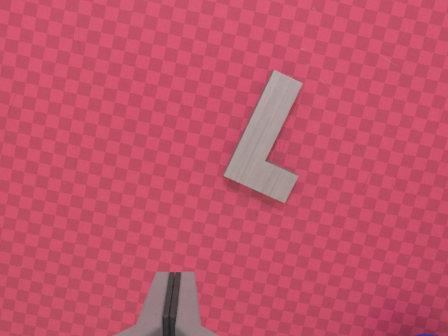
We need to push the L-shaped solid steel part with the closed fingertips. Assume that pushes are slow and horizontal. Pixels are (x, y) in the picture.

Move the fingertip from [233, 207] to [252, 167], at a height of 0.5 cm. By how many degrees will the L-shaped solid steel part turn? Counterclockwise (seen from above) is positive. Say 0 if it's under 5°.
0
